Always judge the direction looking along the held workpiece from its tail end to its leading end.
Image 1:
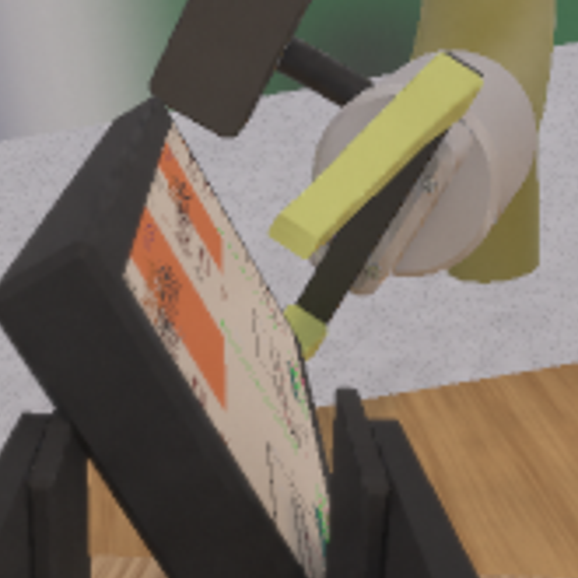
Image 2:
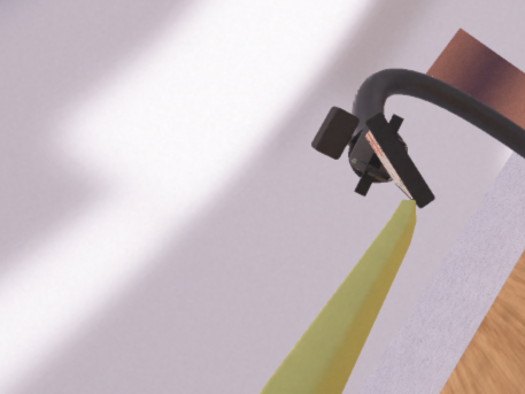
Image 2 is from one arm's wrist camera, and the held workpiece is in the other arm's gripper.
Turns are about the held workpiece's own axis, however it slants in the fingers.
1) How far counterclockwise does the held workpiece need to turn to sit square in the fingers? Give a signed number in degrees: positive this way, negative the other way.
-31
